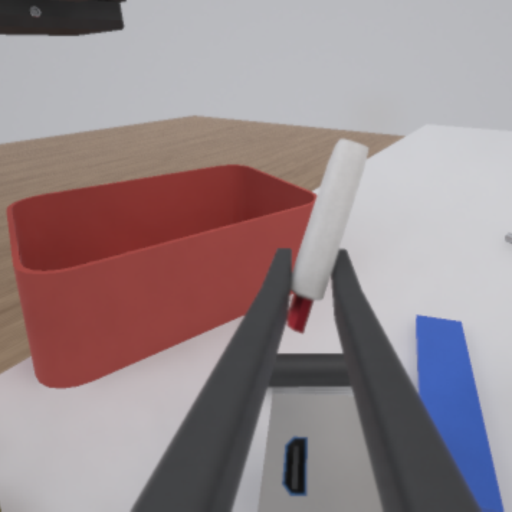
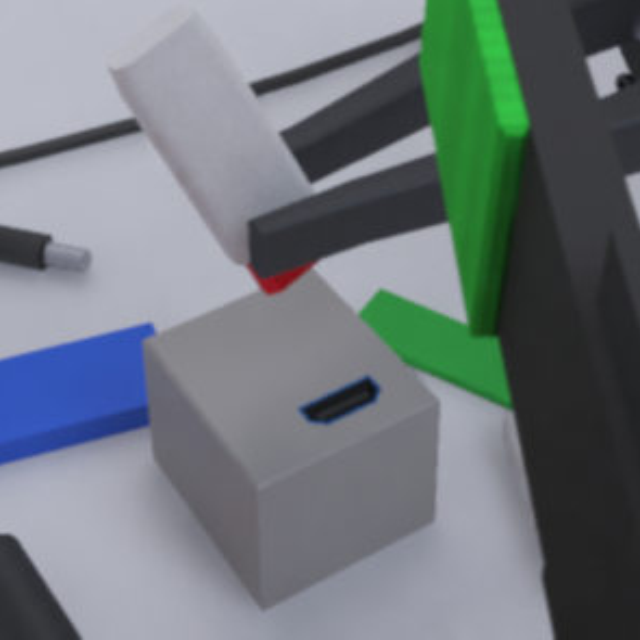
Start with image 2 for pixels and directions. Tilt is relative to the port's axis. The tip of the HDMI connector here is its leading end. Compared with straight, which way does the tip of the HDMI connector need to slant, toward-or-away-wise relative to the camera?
Away from the camera

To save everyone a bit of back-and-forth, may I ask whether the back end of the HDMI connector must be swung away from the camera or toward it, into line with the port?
Toward

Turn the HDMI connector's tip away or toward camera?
away

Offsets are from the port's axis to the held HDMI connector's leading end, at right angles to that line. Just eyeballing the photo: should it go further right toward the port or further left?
It should go further right.

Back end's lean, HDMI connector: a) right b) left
b

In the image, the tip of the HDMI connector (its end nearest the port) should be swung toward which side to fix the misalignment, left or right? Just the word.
left

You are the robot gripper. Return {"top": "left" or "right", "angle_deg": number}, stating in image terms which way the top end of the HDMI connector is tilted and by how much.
{"top": "left", "angle_deg": 27}

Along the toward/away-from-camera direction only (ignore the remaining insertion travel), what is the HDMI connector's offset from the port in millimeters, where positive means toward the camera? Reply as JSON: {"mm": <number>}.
{"mm": 5.6}

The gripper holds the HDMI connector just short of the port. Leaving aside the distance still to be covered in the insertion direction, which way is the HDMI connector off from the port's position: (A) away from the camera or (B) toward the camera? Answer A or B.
B
